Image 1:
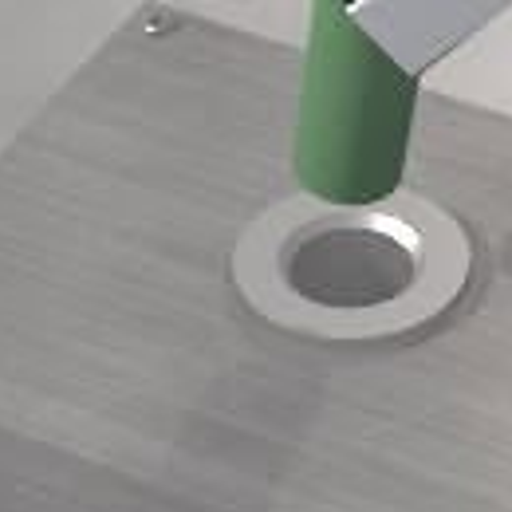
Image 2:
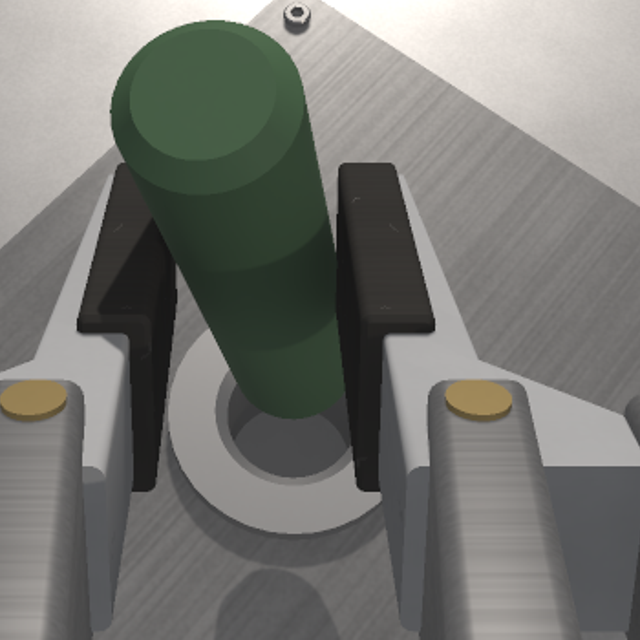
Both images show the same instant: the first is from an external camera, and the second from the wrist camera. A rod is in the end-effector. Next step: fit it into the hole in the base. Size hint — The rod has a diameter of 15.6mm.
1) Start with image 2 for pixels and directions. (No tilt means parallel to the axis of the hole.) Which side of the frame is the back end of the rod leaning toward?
Left

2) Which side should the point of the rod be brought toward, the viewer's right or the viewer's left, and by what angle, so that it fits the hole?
The viewer's left, 7°

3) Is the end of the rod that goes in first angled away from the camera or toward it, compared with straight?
away

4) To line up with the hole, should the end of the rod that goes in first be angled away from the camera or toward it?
toward

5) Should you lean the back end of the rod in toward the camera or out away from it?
away
